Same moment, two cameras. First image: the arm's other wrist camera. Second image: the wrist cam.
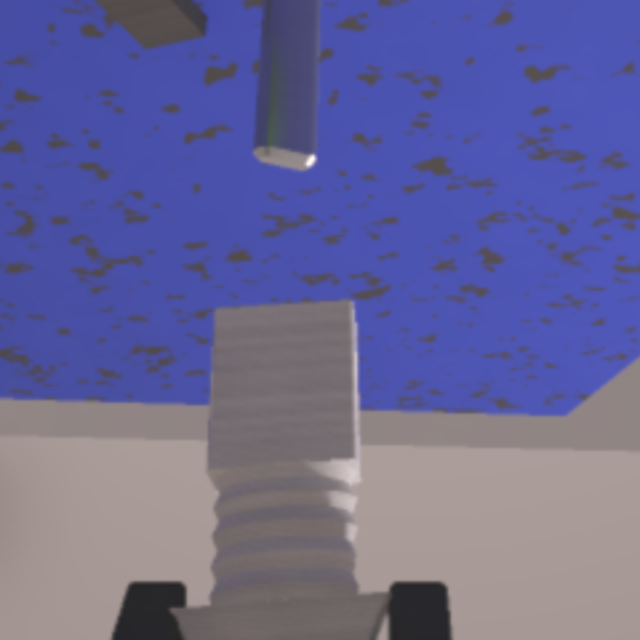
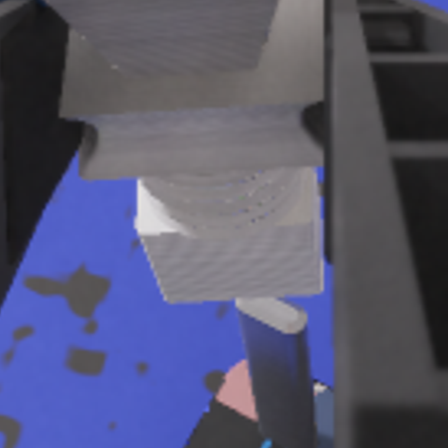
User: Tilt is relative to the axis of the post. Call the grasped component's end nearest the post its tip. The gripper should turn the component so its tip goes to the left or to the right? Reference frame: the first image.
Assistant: So the tip goes to the right.
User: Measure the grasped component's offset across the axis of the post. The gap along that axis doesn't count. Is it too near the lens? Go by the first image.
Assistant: Yes
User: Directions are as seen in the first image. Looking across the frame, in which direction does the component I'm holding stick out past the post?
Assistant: To the right.
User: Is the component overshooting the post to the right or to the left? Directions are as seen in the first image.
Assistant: right
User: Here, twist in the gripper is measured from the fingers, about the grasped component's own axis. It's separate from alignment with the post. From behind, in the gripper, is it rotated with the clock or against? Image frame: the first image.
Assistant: against
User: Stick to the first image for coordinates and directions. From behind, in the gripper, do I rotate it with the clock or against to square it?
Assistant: with
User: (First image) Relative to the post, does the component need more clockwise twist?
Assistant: Yes.
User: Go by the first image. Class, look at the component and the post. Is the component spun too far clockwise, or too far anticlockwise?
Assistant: anticlockwise
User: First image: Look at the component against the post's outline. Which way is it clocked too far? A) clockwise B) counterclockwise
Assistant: B
